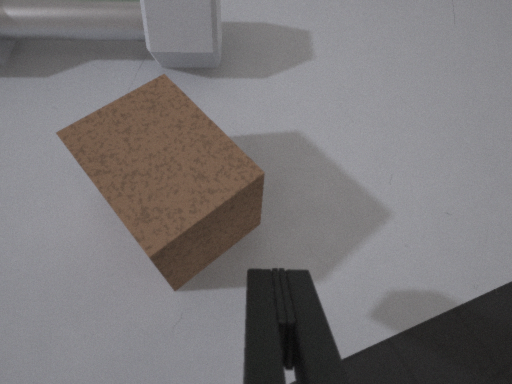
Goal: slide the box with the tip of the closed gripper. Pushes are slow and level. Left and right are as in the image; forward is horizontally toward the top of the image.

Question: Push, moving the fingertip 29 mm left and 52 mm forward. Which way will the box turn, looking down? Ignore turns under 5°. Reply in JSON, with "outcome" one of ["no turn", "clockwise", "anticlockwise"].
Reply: {"outcome": "anticlockwise"}

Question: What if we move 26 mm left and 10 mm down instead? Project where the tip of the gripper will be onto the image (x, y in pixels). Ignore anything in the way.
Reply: (207, 292)

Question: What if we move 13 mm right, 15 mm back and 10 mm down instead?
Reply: (312, 335)

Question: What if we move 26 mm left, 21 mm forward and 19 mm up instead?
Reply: (204, 212)
